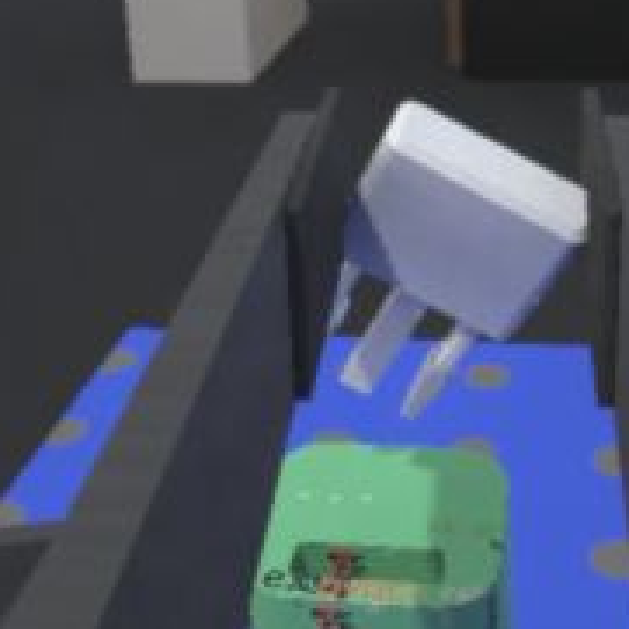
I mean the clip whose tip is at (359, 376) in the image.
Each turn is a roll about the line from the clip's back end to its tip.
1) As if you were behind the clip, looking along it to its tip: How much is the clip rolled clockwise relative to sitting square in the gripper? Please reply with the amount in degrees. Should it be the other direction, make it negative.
+17

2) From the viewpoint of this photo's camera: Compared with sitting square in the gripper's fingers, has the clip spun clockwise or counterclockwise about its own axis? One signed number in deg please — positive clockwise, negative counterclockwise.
+17

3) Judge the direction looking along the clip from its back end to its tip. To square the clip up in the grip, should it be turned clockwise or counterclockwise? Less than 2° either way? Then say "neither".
Counterclockwise
